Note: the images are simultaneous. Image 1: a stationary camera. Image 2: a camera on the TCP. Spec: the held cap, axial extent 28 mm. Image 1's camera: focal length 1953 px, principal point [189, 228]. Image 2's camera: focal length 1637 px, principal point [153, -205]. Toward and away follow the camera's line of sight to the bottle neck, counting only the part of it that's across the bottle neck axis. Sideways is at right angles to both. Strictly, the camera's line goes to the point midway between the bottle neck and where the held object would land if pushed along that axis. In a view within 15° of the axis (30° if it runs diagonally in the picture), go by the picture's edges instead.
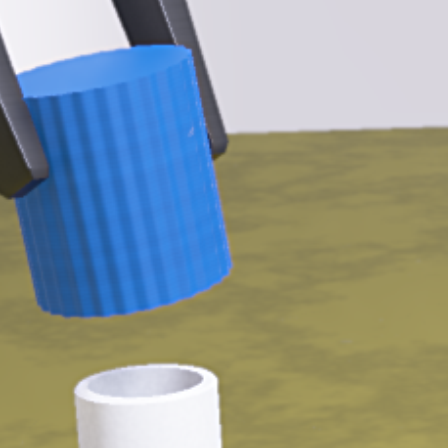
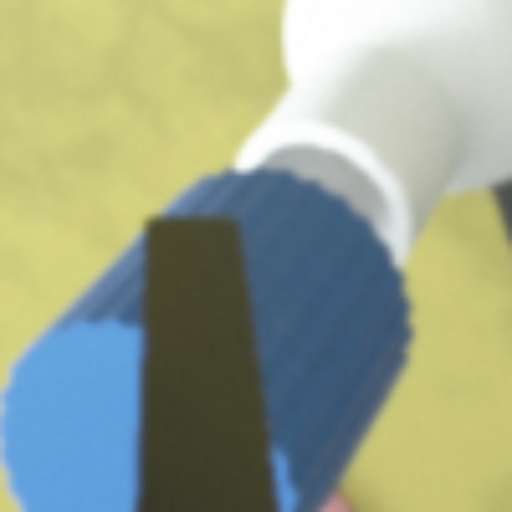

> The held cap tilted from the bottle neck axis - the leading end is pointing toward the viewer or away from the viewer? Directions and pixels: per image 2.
Away
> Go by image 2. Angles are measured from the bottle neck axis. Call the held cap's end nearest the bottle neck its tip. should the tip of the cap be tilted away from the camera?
no
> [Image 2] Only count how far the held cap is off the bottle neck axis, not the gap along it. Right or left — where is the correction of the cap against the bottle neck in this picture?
Left
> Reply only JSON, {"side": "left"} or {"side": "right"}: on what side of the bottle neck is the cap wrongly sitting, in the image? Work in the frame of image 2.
{"side": "right"}
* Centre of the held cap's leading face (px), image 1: [134, 282]
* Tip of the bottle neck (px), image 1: [145, 382]
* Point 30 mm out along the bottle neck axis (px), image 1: [128, 149]
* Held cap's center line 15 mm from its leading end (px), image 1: [111, 170]
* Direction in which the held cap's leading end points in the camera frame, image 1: [0.18, 0.95, 0.26]
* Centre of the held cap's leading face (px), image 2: [279, 295]
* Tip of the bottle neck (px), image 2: [321, 208]
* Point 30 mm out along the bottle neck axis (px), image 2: [180, 414]
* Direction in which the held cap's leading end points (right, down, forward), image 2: [0.44, -0.22, 0.87]
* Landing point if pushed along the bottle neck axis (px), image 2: [332, 216]
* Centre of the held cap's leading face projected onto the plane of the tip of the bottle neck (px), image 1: [141, 380]
